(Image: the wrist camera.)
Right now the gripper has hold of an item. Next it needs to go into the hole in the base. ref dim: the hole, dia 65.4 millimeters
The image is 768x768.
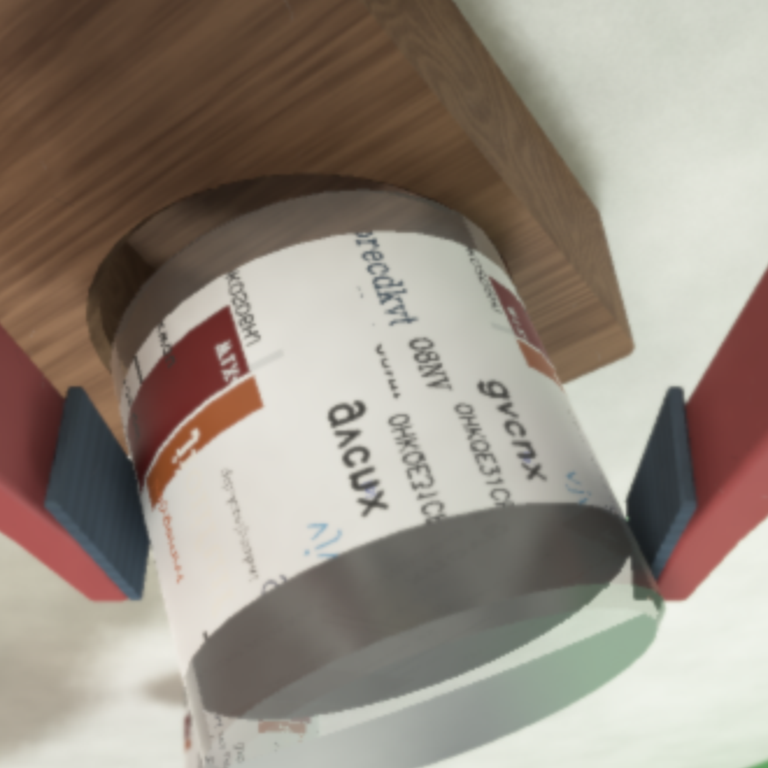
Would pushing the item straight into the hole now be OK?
Not yet. Swing the item's tail end 12° left, pivoting on its leading end. Shift the item 8.0 mm to the far side. Then slide it straight in.
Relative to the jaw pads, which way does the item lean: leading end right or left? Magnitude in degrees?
left, 19°
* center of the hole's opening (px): (310, 335)
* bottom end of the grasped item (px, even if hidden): (316, 339)
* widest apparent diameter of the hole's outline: 405 px
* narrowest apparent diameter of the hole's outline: 253 px
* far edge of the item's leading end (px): (325, 438)
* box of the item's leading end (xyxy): [123, 191, 488, 446]
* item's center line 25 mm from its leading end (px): (363, 472)
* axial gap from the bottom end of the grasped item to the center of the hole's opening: 6.9 mm
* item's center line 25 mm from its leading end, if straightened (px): (329, 480)
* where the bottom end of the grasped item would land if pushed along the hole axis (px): (313, 303)
